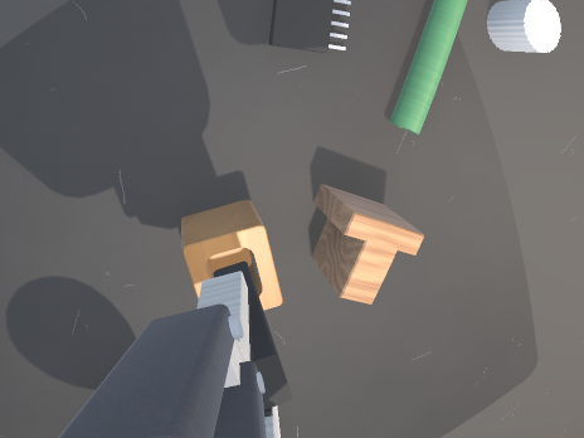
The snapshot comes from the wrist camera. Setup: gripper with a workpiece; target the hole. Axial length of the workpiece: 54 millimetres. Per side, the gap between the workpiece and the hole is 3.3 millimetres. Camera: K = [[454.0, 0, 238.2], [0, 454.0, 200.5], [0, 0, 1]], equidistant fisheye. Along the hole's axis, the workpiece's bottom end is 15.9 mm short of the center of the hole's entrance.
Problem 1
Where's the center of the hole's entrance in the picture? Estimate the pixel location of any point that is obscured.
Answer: (234, 277)

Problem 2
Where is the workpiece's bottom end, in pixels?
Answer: (236, 285)

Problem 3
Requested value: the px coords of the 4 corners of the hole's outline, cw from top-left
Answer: (202, 258), (251, 244), (265, 296), (218, 309)

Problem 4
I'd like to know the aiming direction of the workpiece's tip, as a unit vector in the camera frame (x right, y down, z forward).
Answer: [-0.12, -0.30, 0.95]

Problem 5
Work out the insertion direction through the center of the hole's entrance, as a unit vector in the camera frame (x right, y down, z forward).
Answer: [-0.13, -0.30, 0.95]

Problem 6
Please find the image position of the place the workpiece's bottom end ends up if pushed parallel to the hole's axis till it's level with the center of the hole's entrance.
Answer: (231, 266)

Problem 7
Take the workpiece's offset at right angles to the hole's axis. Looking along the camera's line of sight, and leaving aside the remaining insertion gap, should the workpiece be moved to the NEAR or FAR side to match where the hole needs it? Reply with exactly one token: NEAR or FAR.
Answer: FAR

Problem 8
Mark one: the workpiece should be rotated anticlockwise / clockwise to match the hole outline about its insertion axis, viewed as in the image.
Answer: clockwise

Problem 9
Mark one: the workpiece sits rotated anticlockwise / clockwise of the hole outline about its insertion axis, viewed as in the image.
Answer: anticlockwise

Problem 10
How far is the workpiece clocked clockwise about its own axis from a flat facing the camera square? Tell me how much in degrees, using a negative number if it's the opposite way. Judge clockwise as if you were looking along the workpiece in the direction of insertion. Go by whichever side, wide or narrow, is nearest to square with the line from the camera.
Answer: -5

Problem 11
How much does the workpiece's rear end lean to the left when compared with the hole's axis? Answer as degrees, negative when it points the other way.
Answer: 1
